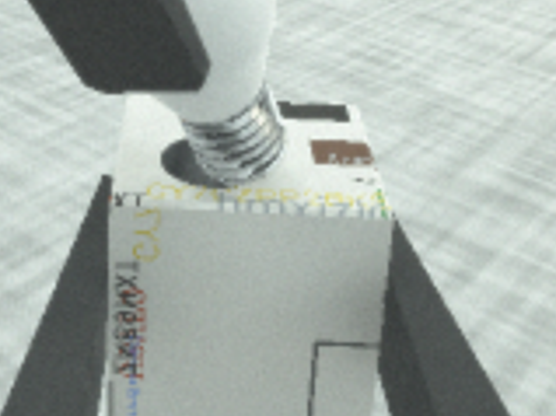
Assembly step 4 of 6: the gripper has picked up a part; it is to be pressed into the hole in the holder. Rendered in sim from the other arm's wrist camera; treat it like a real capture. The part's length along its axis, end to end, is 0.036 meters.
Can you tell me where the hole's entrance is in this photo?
(211, 160)

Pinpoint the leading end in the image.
(244, 149)

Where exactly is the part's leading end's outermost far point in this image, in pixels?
(240, 117)

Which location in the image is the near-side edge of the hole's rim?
(209, 188)

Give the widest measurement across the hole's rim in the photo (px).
104 px

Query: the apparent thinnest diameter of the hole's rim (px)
52 px

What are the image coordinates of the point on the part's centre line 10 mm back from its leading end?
(220, 95)

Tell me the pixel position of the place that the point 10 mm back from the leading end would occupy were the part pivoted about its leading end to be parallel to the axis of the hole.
(248, 77)

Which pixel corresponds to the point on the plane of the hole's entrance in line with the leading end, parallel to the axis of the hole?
(243, 168)

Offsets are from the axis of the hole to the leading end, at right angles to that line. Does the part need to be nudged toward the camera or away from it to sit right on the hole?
Away from it

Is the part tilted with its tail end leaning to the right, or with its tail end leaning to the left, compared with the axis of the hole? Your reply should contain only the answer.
Left

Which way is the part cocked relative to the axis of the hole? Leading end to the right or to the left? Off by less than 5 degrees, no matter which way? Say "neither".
Right

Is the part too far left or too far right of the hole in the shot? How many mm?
Right, 4.0 mm

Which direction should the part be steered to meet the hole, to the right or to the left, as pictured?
It should be steered to the left.

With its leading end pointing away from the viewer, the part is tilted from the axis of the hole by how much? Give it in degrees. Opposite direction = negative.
20
